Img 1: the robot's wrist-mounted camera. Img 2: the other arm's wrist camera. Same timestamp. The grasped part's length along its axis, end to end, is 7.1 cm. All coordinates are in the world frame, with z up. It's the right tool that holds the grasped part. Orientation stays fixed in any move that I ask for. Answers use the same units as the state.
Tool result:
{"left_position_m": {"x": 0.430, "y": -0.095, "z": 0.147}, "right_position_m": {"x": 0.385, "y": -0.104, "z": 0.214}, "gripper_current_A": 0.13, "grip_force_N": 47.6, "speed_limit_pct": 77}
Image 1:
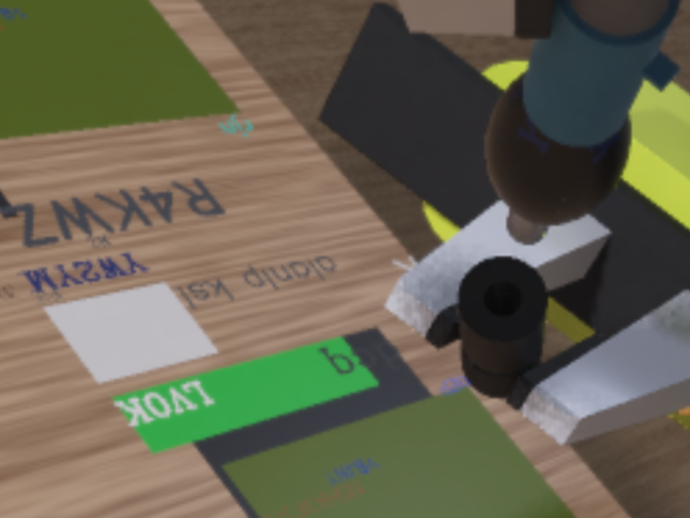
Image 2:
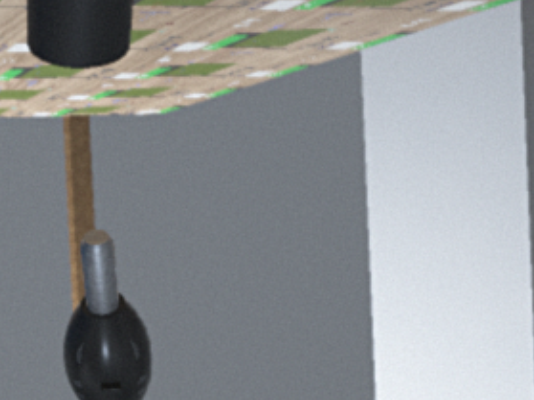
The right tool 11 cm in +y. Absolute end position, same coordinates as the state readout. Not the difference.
{"x": 0.385, "y": 0.006, "z": 0.214}
